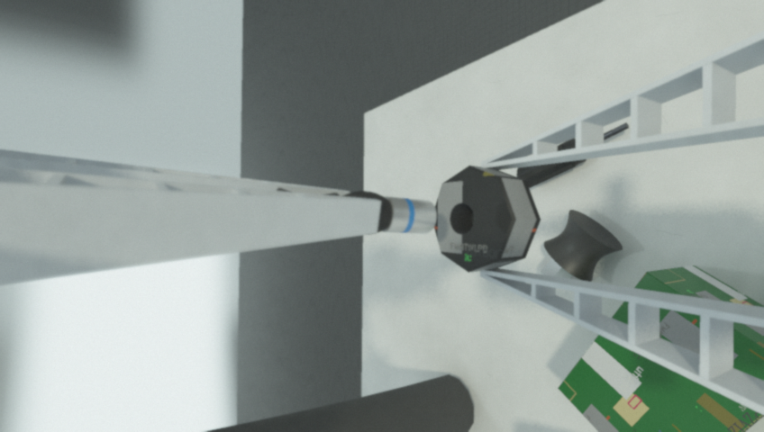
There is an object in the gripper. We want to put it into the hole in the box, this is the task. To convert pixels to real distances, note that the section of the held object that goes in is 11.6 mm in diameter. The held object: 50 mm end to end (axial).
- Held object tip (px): (427,217)
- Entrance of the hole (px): (461,218)
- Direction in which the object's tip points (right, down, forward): [0.89, 0.05, 0.45]
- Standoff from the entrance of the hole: 23.6 mm
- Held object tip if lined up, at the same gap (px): (415,218)
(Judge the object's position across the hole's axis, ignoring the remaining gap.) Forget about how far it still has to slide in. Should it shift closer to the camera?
No
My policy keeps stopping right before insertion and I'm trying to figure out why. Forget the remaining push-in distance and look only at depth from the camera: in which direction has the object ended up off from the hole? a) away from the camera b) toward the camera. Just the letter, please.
b
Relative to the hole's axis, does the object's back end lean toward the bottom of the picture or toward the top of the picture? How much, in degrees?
3° up
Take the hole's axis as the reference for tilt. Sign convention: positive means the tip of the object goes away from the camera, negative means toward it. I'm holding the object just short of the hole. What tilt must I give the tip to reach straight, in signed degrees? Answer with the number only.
9
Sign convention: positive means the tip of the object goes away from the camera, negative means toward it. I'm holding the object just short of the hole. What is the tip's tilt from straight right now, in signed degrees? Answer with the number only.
-9
